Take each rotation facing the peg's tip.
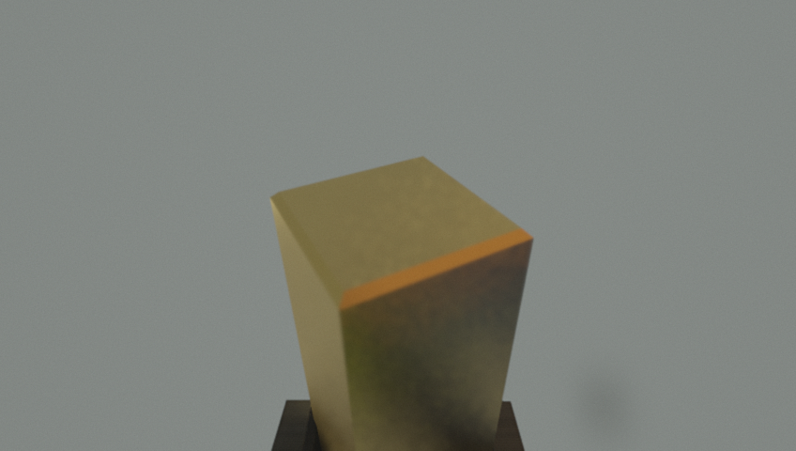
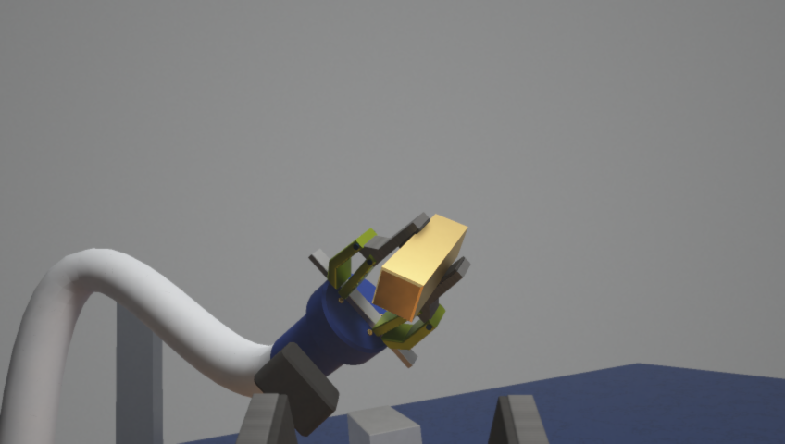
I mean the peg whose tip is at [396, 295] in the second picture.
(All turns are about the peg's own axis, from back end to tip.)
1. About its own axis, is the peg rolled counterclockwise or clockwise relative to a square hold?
Counterclockwise

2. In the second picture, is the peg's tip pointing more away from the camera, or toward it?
Toward

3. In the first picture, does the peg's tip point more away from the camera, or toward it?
Toward

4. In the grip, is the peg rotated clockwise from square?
No
